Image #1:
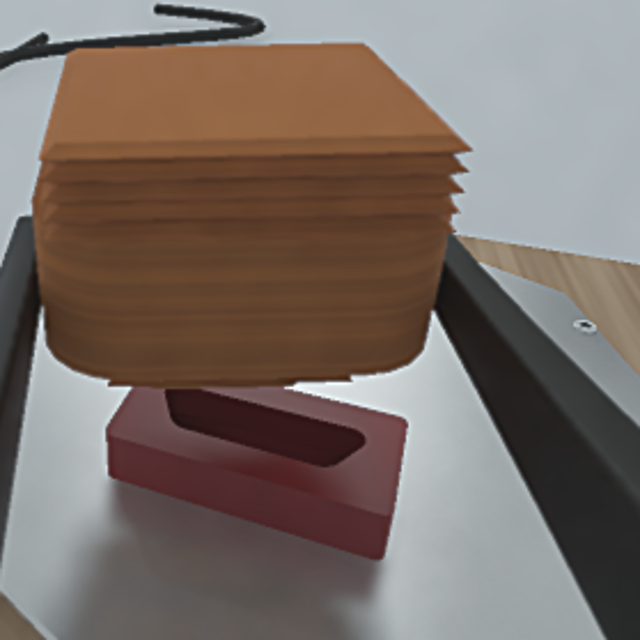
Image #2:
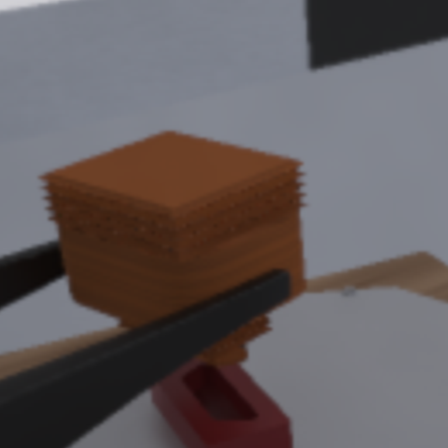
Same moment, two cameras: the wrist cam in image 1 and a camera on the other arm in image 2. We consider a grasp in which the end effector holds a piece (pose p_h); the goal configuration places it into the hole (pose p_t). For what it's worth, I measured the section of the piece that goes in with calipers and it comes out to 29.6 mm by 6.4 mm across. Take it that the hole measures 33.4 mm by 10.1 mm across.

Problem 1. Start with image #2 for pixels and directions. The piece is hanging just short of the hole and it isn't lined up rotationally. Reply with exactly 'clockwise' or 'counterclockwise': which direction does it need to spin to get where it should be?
clockwise

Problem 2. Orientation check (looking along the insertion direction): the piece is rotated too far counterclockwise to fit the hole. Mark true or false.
True

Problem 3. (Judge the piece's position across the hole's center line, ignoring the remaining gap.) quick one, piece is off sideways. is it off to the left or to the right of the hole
to the left

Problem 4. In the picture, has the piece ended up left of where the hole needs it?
Yes

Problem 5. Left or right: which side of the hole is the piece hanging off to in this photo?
left

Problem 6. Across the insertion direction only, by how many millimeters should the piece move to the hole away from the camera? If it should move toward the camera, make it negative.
-5.1 mm

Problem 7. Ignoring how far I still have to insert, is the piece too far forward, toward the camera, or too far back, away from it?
It's too far back.
